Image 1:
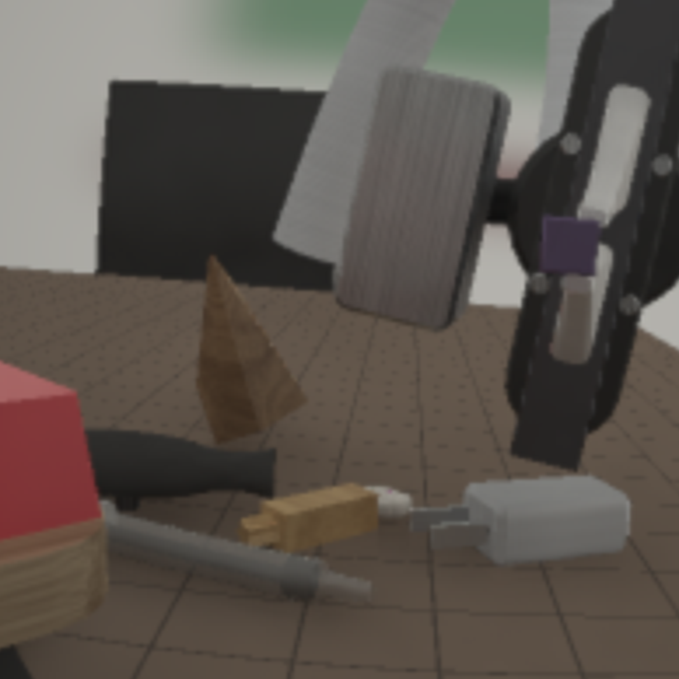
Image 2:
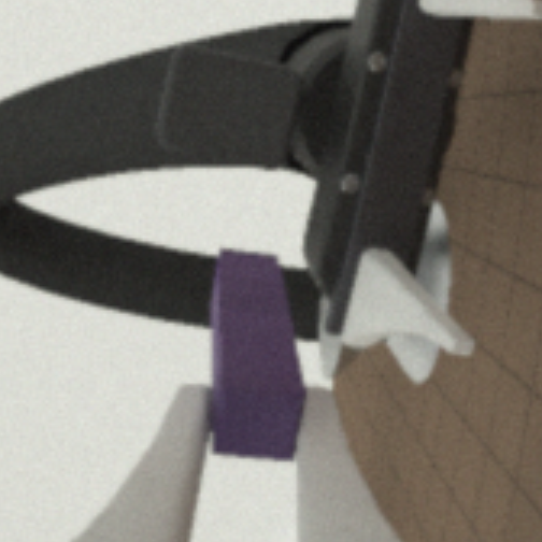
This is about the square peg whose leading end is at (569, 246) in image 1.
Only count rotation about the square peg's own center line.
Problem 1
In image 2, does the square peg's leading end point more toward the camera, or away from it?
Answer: away
